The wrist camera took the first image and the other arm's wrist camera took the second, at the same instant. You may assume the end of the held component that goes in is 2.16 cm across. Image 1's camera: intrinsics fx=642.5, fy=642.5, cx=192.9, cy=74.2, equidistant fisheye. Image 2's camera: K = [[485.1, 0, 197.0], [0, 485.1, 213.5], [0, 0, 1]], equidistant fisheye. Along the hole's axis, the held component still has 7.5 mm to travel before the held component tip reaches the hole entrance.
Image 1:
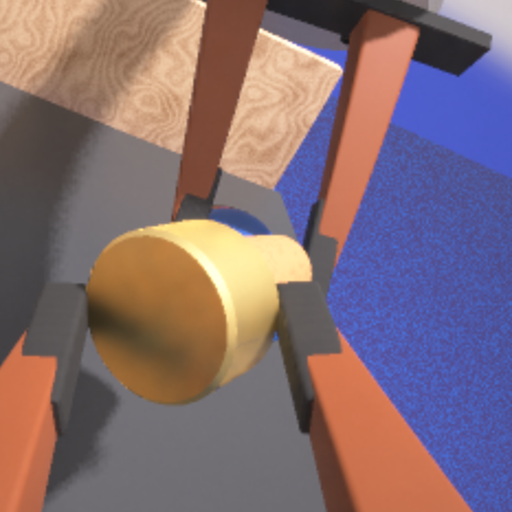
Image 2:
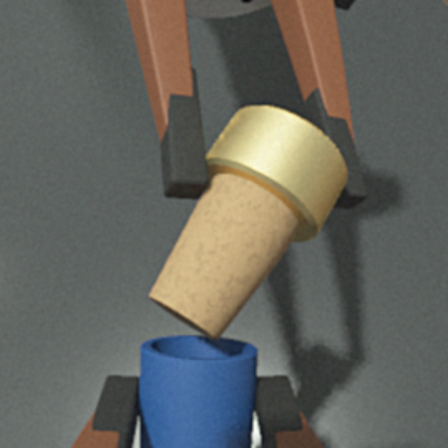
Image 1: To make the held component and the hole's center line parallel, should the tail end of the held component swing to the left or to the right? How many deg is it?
right, 34°
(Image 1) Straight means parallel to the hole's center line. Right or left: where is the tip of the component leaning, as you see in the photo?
right
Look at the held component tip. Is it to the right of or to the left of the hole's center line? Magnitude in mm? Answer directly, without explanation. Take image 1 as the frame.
right, 6.0 mm
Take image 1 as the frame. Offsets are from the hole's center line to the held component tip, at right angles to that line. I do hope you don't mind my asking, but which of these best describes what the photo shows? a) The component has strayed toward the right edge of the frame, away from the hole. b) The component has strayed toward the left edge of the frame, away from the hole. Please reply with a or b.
a
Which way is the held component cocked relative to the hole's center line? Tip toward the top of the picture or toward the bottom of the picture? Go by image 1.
up
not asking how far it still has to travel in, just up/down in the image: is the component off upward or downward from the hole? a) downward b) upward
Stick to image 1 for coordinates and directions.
b
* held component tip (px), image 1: (276, 271)
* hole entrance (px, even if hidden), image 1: (245, 296)
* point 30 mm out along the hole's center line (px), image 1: (261, 321)
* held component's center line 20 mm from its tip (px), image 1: (231, 290)
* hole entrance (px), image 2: (199, 346)
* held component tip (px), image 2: (182, 319)
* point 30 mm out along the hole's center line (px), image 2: (204, 213)
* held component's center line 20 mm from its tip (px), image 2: (233, 240)
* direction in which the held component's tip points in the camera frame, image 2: [-0.54, 0.80, -0.28]
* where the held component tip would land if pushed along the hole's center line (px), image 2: (181, 354)
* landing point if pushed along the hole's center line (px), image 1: (271, 268)
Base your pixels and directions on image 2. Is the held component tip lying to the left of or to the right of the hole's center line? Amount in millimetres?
left, 3.8 mm
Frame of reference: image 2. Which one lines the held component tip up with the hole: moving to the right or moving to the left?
right
